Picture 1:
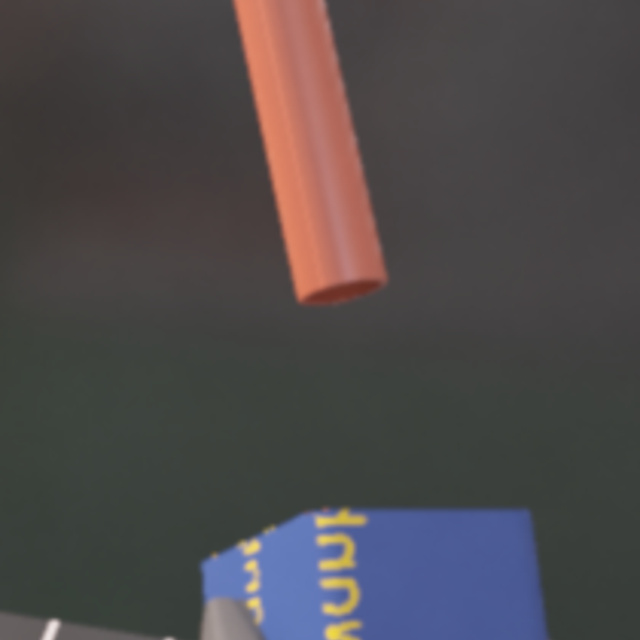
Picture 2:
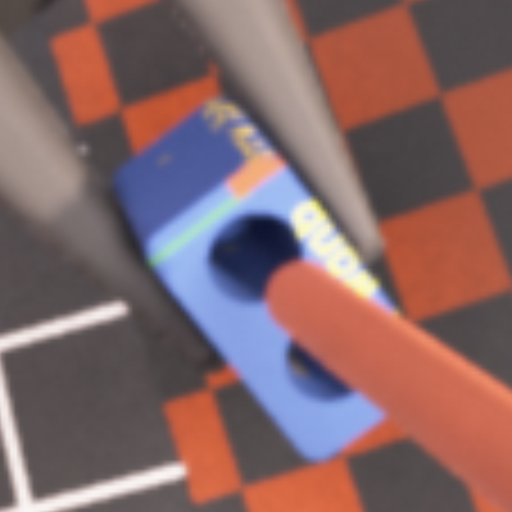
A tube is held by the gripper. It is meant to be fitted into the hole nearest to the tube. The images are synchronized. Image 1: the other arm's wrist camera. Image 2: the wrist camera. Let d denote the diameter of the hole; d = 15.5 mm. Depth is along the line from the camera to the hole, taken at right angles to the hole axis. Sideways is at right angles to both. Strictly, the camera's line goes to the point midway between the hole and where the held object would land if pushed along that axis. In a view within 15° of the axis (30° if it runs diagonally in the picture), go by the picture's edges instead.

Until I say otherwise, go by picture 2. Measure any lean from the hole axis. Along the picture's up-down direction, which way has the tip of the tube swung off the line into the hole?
Downward
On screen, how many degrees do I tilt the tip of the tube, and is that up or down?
7°, up
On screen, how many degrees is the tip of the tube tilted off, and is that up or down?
7°, down
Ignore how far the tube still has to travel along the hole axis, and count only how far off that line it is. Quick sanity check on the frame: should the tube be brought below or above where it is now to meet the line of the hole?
Below
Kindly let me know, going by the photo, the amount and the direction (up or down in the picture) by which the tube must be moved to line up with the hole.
Down, 5.1 mm
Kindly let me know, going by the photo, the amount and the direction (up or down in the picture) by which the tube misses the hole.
Up, 5.1 mm
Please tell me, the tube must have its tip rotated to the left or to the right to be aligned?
To the right.
